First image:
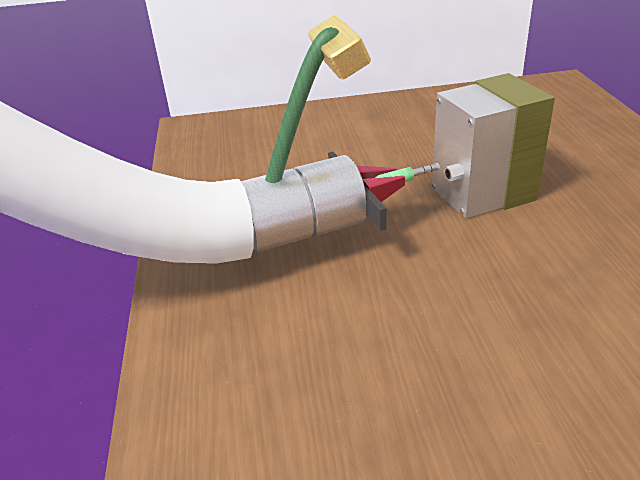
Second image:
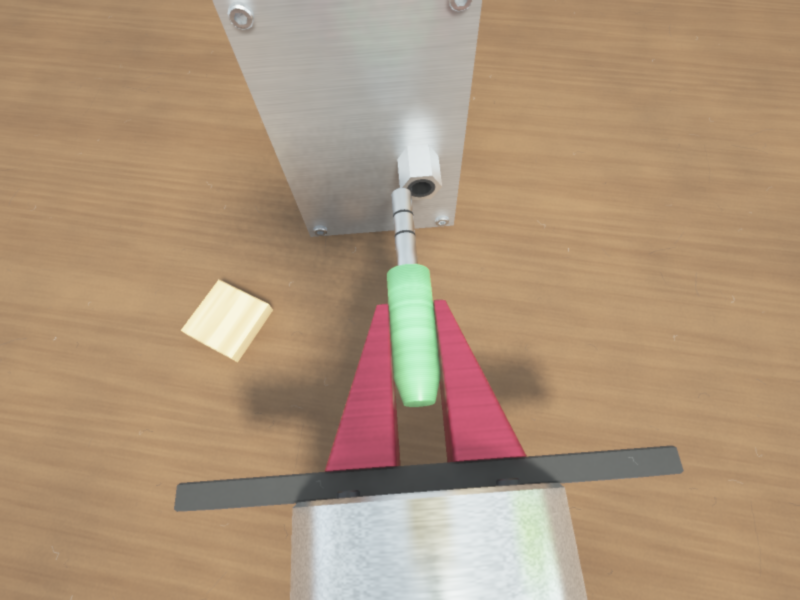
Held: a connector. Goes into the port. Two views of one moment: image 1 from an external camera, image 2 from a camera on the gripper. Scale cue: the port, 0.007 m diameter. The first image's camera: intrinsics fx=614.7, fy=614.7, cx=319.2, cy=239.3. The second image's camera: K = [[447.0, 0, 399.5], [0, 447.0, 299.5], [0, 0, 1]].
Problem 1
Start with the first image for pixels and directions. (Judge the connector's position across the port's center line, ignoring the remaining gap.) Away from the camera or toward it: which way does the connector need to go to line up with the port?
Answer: toward

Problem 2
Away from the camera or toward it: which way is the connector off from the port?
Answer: away
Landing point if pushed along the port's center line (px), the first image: (444, 164)
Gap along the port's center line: 5.9 mm
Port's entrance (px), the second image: (421, 188)
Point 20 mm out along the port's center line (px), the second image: (426, 238)
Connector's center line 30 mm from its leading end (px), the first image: (410, 173)
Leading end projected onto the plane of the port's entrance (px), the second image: (399, 177)
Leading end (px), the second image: (401, 192)

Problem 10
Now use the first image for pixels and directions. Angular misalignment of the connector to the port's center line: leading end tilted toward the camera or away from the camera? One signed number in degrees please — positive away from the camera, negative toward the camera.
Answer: 0.0

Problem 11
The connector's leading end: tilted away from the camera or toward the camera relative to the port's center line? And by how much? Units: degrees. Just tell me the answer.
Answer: 0.0°
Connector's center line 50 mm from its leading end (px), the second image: (413, 337)

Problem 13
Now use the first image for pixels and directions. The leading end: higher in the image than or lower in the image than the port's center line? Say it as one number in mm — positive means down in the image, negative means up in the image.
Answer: -9.4

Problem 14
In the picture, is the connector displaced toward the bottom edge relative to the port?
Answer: No
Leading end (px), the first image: (438, 166)
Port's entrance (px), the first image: (447, 174)
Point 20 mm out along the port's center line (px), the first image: (429, 179)
